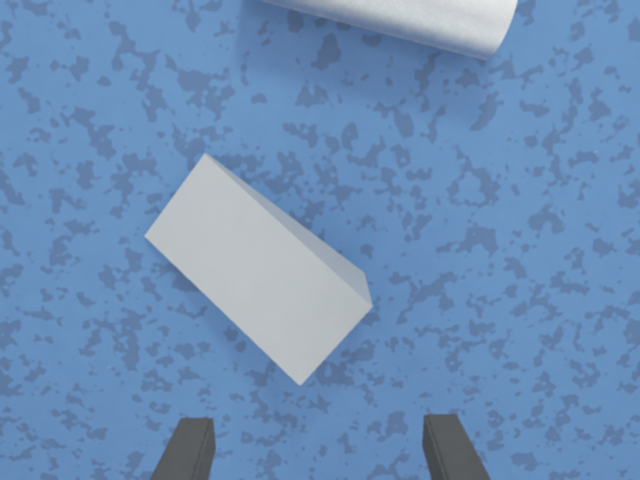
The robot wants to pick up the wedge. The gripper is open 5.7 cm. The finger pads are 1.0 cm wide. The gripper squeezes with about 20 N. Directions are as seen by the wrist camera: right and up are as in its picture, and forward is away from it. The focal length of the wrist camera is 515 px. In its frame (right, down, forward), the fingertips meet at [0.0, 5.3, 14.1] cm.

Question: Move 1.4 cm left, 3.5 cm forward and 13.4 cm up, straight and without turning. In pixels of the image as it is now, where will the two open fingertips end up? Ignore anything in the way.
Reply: [194, 2] and [360, 0]

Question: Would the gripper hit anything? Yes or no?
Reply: Yes
